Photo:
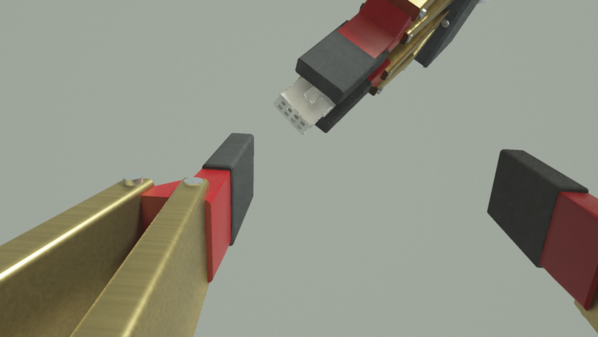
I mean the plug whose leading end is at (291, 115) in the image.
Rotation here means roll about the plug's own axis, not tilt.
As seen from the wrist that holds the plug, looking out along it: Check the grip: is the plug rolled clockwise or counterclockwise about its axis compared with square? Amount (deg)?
counterclockwise, 14°

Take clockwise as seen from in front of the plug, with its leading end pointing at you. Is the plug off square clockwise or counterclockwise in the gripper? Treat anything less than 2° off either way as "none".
clockwise
